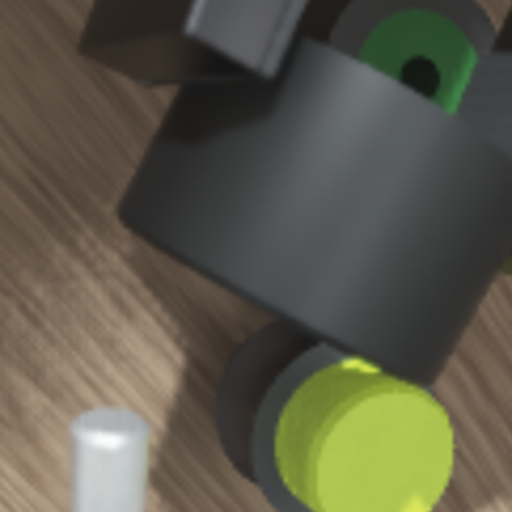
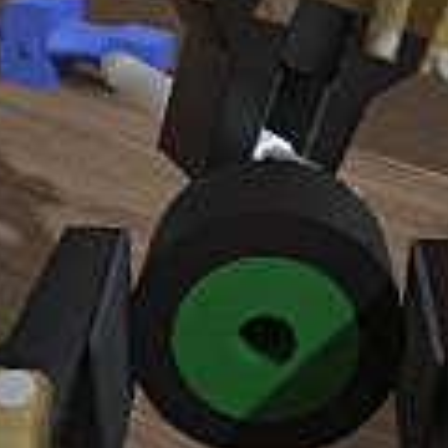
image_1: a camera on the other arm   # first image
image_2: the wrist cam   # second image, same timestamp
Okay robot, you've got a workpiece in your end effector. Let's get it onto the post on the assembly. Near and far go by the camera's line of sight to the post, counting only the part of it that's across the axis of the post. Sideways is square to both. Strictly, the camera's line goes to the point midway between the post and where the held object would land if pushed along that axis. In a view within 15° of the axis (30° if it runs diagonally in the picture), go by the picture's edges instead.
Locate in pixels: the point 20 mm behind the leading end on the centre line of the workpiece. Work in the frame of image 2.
[266, 337]
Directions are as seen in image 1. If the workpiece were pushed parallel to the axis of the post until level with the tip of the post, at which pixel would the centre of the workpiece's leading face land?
[265, 384]
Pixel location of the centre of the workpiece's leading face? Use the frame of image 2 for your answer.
[268, 271]
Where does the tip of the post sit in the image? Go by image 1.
[110, 421]
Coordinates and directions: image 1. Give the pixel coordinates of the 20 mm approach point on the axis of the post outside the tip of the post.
[116, 202]
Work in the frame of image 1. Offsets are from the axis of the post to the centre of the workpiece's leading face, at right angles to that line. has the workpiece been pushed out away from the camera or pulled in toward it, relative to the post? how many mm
pushed out away from the camera, 10.8 mm
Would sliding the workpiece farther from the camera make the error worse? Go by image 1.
Yes
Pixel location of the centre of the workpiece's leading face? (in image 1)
[273, 299]
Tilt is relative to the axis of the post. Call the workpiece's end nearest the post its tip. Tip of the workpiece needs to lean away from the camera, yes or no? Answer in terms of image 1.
Yes
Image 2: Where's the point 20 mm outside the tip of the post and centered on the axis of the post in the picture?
[416, 252]
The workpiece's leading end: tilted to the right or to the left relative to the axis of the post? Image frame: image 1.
left
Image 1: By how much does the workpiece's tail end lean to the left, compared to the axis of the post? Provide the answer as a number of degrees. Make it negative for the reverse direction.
-24
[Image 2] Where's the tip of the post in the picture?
[344, 208]
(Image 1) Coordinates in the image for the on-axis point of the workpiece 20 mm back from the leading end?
[373, 116]
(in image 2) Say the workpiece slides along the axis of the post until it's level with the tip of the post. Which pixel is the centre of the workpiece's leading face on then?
[242, 250]
